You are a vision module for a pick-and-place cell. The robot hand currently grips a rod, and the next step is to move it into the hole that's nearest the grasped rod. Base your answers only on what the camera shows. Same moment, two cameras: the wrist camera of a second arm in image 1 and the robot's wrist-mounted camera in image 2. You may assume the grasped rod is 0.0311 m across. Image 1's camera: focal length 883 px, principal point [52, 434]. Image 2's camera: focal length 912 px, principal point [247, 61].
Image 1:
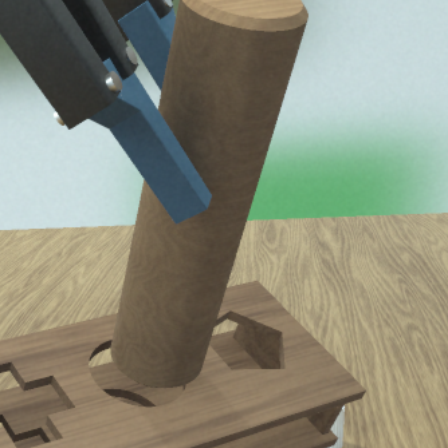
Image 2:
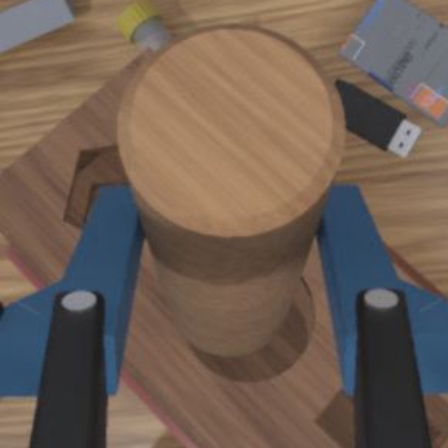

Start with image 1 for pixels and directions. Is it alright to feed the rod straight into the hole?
Not yet. Tilt the rod's rear end 3 degrees right, pivoting on its tip. Shift the rod 4 mm left and 5 mm toward the camera. Then guide it straight in.
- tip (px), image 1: [155, 360]
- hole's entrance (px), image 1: [137, 371]
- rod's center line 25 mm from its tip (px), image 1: [170, 301]
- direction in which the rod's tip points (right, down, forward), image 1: [-0.10, 0.69, 0.72]
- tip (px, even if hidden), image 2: [229, 292]
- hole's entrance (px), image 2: [248, 313]
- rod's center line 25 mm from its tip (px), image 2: [229, 270]
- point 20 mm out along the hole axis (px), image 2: [250, 292]
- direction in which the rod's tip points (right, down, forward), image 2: [-0.02, 0.43, 0.90]
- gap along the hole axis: 3 mm
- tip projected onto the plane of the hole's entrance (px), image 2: [229, 295]
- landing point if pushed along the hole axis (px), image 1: [153, 366]
